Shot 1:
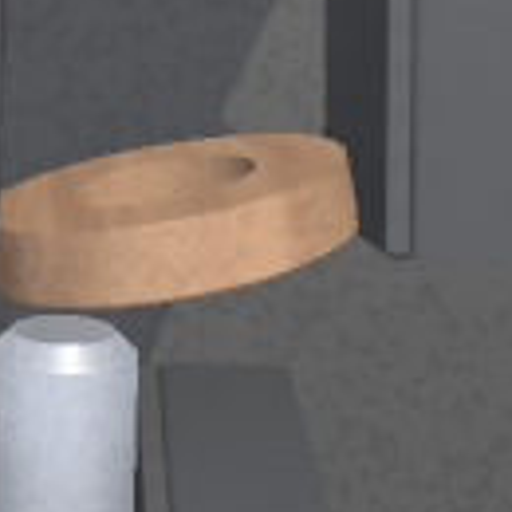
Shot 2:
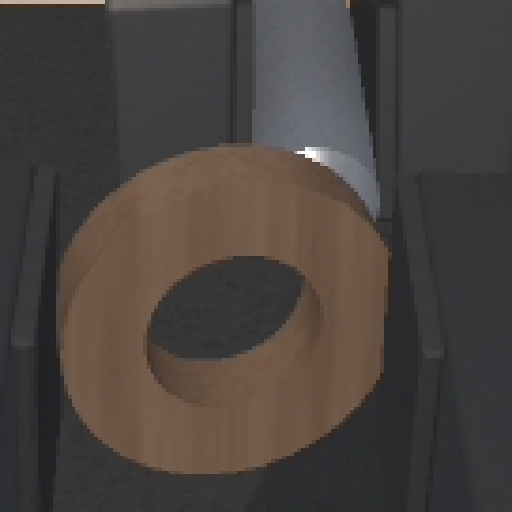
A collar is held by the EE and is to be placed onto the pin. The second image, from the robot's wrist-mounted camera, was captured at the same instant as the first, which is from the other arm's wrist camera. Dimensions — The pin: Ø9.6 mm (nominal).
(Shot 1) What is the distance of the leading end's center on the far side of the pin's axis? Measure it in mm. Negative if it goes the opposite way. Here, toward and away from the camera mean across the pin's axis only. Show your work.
Shot 1: leading end at x=174, y=252, pin at x=64, y=329
Shot 2: leading end at x=219, y=287, pin at x=317, y=215
Let g be the gap along the axis, d the offset away from shot 1's camera, and s the offset to the right in shot 1
s ≈ 7.0 mm
In shot 1 it looks 5.1 mm out along the axis: 0.96 g + 0.27 d - 0.01 s = 5.1
In shot 2 it looks 4.4 mm out along the axis: 0.59 g + 0.8 d - 0.14 s = 4.4
Solving: g = 4.4 mm, d = 3.5 mm
Answer: 3.5
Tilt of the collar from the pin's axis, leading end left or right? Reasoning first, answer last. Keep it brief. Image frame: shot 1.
Leading end at x=174, y=252
10 mm back along its center line: x=146, y=102
If it were straight, that would be at x=178, y=100
The difference has a component of 31.9 px left
At about 15.26 px/mm, that's 31.9 / 15.26 = 2.1 mm
Its tail end leans asin(2.1 / 10) = 12° that way, so its leading end points right
Answer: right
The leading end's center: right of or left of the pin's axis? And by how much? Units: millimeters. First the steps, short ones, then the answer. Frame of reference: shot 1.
Leading end at x=174, y=252, pin at x=64, y=329
Gap along the axis ≈ 4.4 mm
Pushed straight on, it lands at x=173, y=319
Its miss has a component of 108.7 px right
Scale that way ≈ 15.44 px/mm
Offset = 108.7 / 15.44 = 7.0 mm
Answer: right, 7.0 mm
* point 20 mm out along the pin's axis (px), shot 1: x=72, y=17
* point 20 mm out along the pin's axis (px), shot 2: x=336, y=410
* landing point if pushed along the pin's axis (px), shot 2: x=219, y=248
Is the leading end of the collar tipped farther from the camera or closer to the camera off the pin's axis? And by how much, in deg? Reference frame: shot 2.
closer, 1°
